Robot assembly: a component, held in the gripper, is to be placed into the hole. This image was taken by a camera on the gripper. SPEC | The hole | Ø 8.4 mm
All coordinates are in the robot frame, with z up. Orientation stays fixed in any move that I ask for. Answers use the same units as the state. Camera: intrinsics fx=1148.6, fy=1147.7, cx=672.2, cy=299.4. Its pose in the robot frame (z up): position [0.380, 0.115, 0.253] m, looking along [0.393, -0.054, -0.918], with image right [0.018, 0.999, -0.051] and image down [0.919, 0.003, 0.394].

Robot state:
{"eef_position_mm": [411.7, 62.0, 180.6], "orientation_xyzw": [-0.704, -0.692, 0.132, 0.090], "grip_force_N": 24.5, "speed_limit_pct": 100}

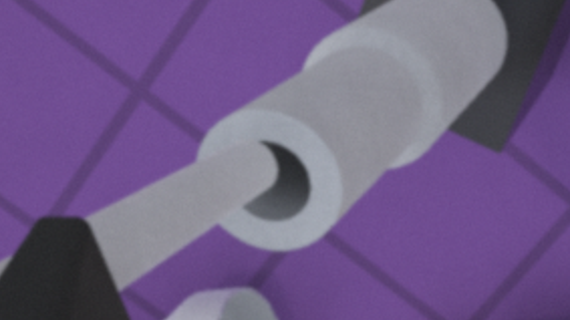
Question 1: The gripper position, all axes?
[411.7, 62.0, 180.6]
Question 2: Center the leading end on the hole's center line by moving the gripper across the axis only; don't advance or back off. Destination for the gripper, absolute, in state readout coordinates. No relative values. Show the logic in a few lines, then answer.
Now at [411.7, 62.0, 180.6]
Move by [2.5, 0.3, 0.0]
x: 411.7 + 2.5 = 414.2
y: 62.0 + 0.3 = 62.3
z: 180.6 + 0.0 = 180.6
Final answer: [414.2, 62.3, 180.6]
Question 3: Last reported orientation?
[-0.704, -0.692, 0.132, 0.090]
